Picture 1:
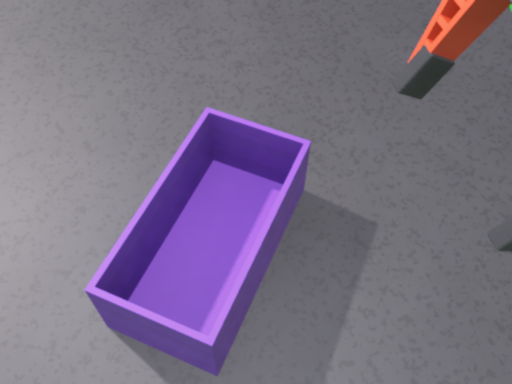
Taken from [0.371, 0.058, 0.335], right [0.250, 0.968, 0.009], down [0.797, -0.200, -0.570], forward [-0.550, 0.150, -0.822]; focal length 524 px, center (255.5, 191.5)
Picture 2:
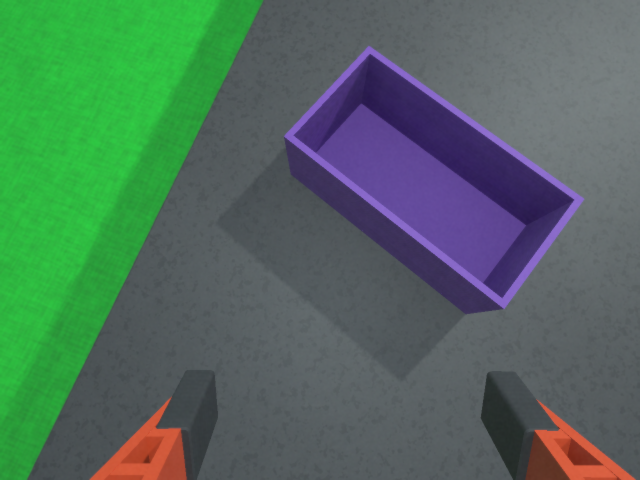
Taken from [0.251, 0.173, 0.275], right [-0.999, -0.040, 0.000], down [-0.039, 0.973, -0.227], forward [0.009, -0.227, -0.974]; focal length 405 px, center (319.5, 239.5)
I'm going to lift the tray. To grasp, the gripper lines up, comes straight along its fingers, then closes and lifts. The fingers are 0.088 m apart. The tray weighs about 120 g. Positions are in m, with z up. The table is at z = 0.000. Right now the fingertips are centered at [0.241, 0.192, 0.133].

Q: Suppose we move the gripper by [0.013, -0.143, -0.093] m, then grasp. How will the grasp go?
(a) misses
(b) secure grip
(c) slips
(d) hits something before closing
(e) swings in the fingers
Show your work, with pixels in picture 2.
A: Open fingertips: [254, 134] and [393, 134]
Their height above the table: 0.041 m
Way in: clear.
The fingers overlap it by 0.024 m from their tips.
Width at the pads: 0.019 m
Once gripped, the pads press on it about 20° from head-on.
Weight: about 120 g
Center of mass: [416, 188]
The pads can hold that.
Answer: b
